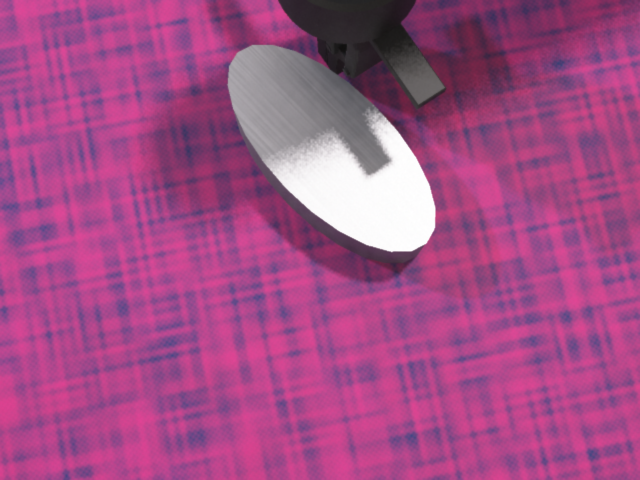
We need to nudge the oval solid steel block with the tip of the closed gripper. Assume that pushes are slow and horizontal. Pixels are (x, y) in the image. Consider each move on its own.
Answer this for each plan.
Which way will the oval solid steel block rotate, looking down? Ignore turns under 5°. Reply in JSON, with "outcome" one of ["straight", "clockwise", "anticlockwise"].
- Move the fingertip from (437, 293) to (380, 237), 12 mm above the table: {"outcome": "straight"}
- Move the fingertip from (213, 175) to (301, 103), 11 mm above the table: {"outcome": "clockwise"}
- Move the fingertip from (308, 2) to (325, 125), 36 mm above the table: {"outcome": "anticlockwise"}
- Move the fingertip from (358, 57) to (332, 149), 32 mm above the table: {"outcome": "straight"}
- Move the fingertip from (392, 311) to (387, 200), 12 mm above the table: {"outcome": "anticlockwise"}
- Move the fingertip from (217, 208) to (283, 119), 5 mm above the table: {"outcome": "clockwise"}
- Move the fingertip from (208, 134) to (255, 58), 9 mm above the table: {"outcome": "clockwise"}
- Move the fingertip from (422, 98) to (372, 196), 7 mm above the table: {"outcome": "clockwise"}
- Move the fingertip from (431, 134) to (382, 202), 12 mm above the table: {"outcome": "clockwise"}
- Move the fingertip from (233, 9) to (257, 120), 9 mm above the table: {"outcome": "anticlockwise"}
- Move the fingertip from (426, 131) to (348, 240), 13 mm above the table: {"outcome": "clockwise"}
